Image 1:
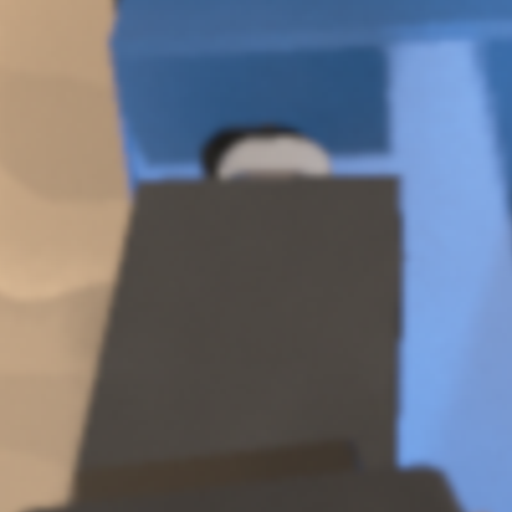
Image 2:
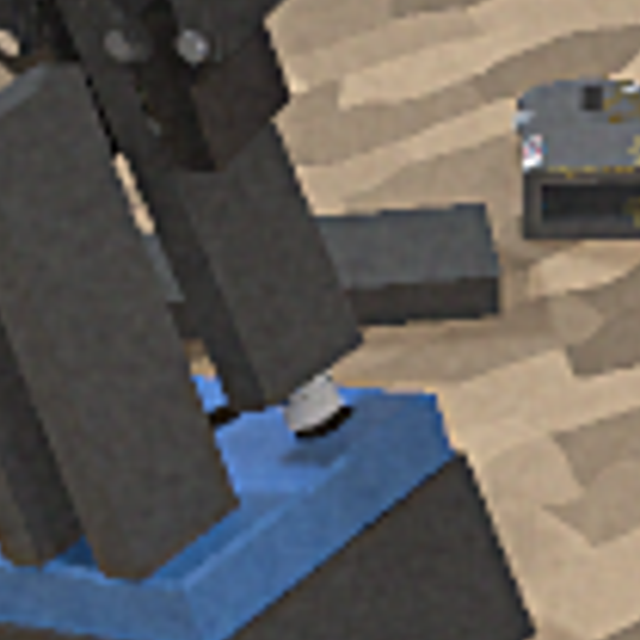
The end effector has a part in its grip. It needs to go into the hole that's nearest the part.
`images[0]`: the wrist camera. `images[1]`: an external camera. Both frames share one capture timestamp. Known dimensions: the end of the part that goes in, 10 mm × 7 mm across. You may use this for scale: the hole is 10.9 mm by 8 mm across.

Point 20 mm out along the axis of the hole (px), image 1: (241, 288)
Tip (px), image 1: (277, 168)
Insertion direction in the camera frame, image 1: [0.18, -0.51, 0.84]
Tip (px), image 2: (315, 416)
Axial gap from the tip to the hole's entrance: 2 mm
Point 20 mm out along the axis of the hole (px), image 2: (285, 310)
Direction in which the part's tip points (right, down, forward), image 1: [0.19, -0.62, 0.77]
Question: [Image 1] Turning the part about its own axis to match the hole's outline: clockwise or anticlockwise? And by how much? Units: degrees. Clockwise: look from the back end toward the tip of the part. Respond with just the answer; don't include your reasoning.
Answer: 0 degrees
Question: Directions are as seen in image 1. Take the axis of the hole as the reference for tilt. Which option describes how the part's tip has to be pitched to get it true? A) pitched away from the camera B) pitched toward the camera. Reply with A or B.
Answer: A
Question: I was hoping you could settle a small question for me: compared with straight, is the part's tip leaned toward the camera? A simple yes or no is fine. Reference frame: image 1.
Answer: Yes
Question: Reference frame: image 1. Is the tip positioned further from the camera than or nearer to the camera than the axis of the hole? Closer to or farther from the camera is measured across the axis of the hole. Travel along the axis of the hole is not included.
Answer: Nearer
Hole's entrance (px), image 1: (257, 161)
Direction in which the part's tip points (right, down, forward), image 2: [0.40, 0.86, 0.33]
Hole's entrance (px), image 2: (324, 423)
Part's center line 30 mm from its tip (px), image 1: (247, 411)
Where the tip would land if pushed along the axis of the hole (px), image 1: (278, 154)
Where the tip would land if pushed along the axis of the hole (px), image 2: (319, 429)
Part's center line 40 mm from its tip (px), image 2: (218, 184)
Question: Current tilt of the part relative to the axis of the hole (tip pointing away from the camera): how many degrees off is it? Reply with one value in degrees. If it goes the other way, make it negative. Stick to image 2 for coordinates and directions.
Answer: -6
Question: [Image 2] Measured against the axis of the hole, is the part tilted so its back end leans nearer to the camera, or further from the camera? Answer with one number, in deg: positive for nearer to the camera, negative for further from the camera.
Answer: -6
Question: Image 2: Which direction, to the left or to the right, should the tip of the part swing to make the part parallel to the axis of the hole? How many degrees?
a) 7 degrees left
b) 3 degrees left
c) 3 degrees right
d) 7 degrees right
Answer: b
